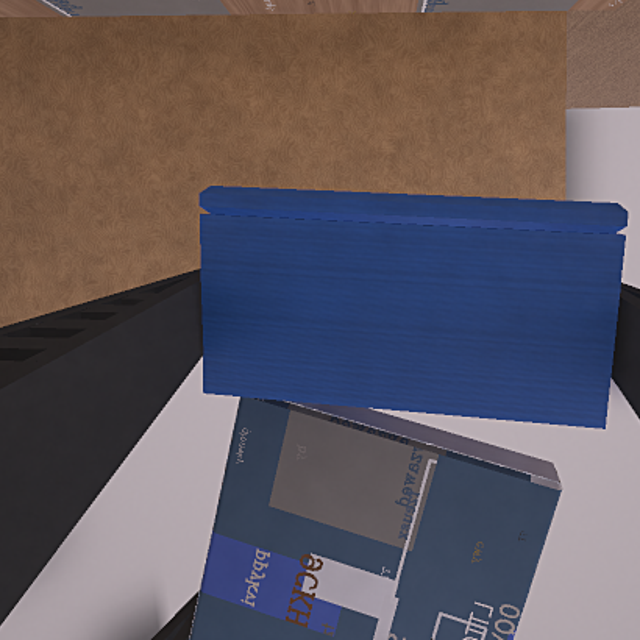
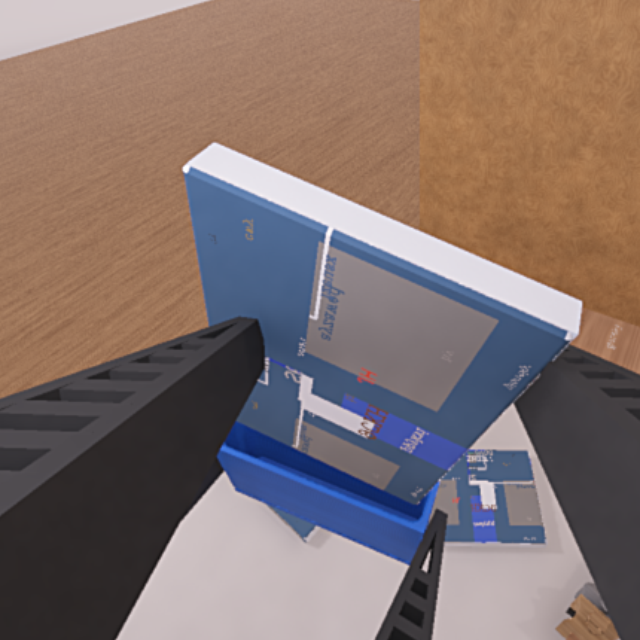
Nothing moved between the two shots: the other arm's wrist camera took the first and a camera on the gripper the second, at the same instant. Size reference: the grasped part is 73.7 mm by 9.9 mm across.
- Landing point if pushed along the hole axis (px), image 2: (325, 459)
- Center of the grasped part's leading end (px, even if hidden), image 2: (323, 447)
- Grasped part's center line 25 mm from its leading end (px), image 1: (375, 523)
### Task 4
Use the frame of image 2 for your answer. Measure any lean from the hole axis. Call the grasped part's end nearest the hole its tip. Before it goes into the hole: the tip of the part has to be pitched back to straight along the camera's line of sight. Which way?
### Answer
Toward the lens
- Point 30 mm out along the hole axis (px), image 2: (316, 421)
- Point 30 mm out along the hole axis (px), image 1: (396, 516)
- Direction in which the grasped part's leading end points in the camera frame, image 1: [0.24, -0.96, -0.14]
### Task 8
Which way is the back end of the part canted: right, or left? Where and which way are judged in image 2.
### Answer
It's canted right.
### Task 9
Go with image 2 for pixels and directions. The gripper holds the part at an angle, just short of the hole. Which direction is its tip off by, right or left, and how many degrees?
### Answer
Left, 9 degrees
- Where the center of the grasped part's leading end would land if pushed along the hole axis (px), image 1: (402, 389)
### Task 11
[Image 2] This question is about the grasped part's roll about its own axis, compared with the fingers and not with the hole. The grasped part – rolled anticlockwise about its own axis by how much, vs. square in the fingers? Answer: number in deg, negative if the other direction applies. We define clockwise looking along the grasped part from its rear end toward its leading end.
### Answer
-20
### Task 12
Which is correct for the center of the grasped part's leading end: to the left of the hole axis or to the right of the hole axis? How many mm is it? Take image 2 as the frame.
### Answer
1.1 mm right
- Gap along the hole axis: 8.8 mm
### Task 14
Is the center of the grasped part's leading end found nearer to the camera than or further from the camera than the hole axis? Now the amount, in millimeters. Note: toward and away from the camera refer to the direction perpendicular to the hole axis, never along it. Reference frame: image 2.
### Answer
1.4 mm further
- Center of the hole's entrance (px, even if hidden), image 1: (401, 392)
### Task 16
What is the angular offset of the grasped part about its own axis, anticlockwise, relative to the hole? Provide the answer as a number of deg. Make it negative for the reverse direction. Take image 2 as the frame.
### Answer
+1
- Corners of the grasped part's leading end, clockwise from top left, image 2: (237, 395), (422, 481), (415, 503), (224, 413)
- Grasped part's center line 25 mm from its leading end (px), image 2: (332, 417)
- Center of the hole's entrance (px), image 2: (323, 463)
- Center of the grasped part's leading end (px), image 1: (401, 426)
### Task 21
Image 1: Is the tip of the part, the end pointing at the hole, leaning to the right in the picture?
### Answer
Yes
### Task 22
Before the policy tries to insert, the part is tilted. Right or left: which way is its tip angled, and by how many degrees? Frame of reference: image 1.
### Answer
Right, 12 degrees
